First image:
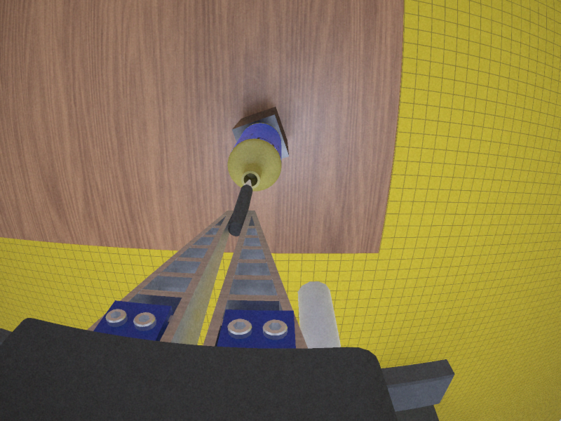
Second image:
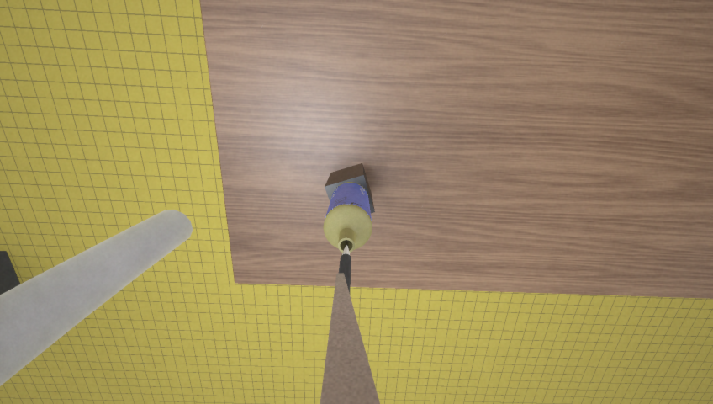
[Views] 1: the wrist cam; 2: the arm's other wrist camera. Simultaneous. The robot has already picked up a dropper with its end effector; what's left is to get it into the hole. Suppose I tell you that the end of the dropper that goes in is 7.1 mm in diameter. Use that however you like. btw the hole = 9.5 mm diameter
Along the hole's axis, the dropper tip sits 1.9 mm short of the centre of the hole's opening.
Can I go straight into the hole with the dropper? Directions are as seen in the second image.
Yes. It's lined up and straight, so guide it straight in.
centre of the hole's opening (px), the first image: (250, 180)
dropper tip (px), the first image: (249, 180)
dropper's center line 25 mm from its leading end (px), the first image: (245, 194)
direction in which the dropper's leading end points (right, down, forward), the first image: [0.01, -0.41, 0.91]
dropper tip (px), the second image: (346, 246)
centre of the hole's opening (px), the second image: (346, 245)
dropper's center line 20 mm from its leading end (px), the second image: (345, 259)
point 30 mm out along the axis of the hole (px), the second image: (344, 266)
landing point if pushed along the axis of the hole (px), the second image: (346, 245)
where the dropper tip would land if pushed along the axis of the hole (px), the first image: (249, 179)
